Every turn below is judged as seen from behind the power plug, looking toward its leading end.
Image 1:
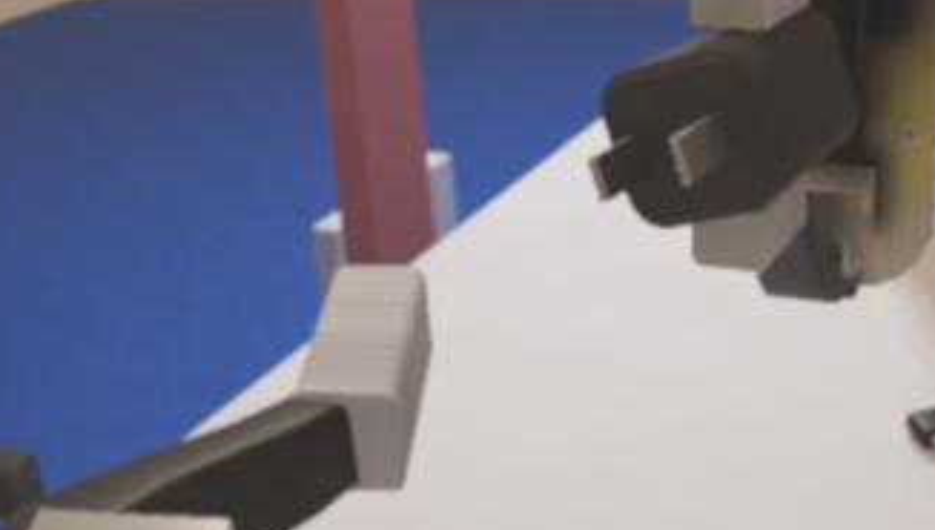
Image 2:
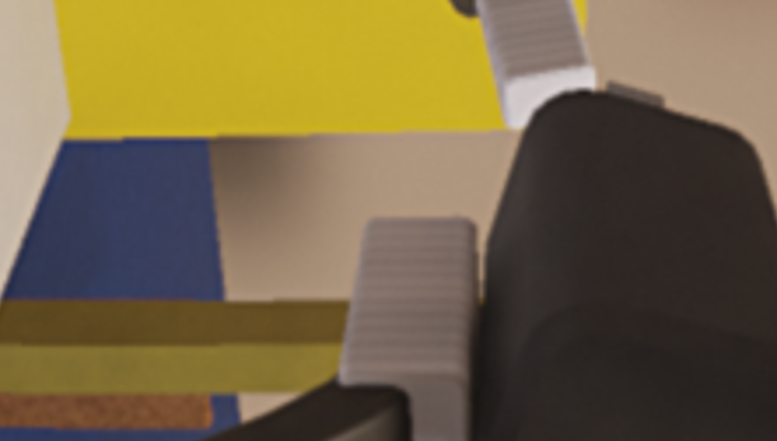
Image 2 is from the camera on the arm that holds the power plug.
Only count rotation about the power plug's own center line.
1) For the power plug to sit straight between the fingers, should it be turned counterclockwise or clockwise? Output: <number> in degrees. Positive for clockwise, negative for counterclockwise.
-18

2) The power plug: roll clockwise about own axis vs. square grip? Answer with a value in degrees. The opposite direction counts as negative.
18
